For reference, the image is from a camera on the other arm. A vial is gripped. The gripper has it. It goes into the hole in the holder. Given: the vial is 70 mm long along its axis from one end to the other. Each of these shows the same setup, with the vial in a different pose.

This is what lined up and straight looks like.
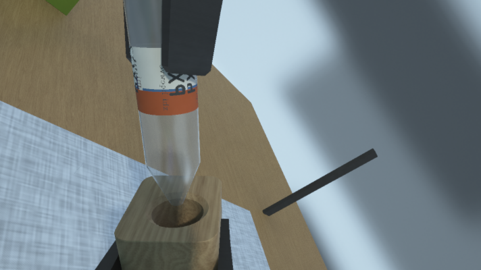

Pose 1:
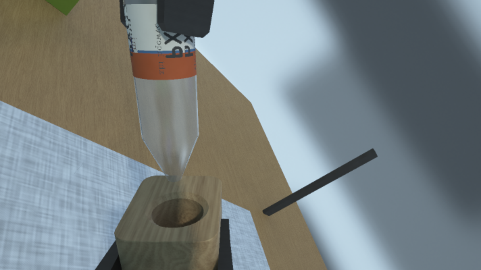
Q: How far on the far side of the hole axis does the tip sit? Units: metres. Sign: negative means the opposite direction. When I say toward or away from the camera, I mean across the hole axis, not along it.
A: 0.000

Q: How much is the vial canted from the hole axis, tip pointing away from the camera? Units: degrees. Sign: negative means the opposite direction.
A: 0

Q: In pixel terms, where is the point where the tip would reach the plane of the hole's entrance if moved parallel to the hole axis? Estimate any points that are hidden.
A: (177, 207)
